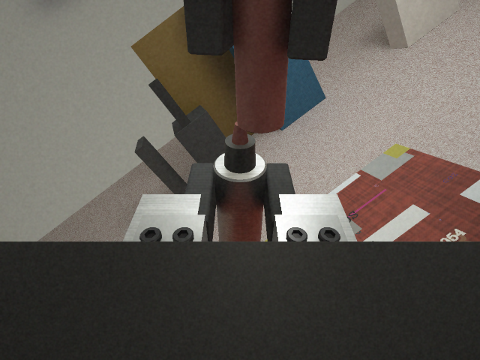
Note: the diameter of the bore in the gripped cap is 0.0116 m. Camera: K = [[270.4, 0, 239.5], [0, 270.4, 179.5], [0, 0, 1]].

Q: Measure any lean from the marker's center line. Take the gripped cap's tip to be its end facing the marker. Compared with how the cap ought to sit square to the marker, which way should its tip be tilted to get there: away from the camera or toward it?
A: Away from the camera
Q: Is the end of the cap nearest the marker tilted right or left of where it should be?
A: right
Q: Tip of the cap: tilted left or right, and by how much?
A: Right by 2.3°
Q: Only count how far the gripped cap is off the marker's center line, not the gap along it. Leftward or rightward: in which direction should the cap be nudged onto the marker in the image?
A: Leftward
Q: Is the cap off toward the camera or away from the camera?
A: toward the camera
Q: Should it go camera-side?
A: No.
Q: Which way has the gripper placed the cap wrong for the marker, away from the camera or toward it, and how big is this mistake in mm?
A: Toward the camera, 1 mm.
